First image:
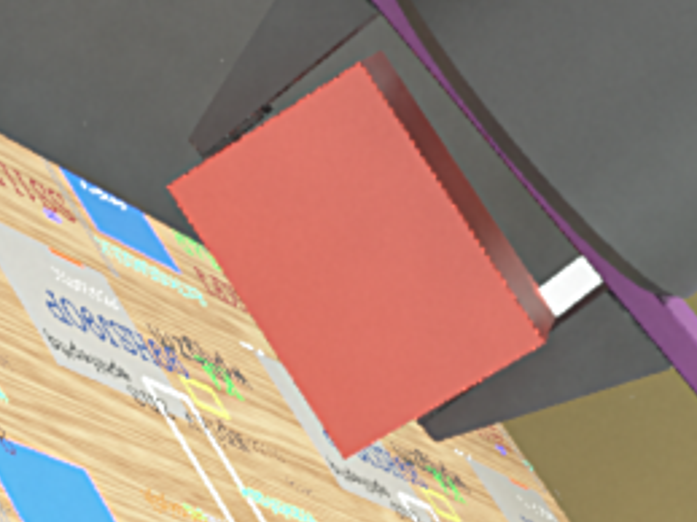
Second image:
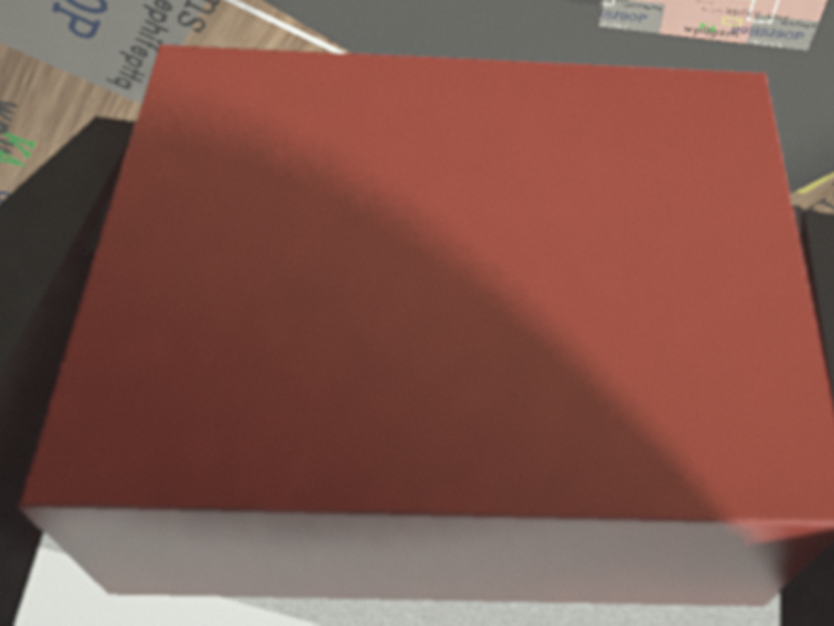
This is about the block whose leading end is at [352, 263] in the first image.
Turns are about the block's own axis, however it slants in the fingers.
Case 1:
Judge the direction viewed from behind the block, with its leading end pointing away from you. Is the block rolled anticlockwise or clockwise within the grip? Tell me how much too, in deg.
6 deg anticlockwise
